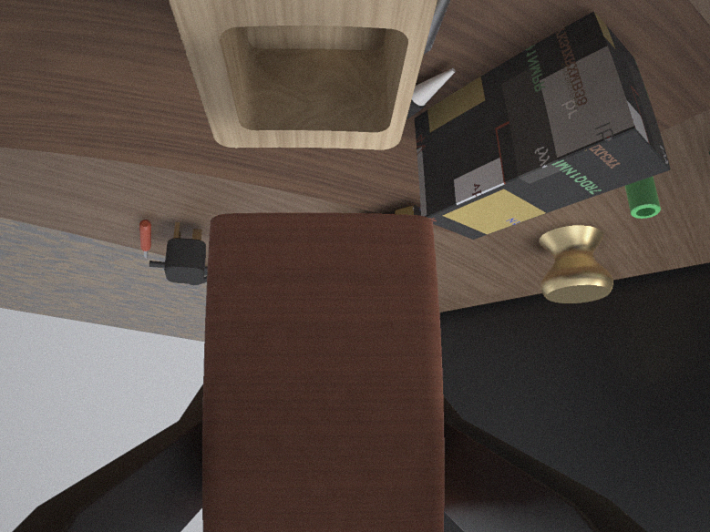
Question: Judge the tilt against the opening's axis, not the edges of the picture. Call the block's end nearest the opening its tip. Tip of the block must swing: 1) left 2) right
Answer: 2
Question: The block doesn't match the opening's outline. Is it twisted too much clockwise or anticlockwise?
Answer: clockwise
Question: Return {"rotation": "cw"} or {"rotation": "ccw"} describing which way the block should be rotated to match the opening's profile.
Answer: {"rotation": "ccw"}
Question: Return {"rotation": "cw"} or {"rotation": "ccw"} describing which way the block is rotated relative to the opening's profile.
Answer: {"rotation": "cw"}
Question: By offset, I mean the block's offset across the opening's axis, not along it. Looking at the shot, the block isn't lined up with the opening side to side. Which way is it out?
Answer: Right
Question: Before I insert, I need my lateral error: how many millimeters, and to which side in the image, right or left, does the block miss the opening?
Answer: 2.5 mm, right
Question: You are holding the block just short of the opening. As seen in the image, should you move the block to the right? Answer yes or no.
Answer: No
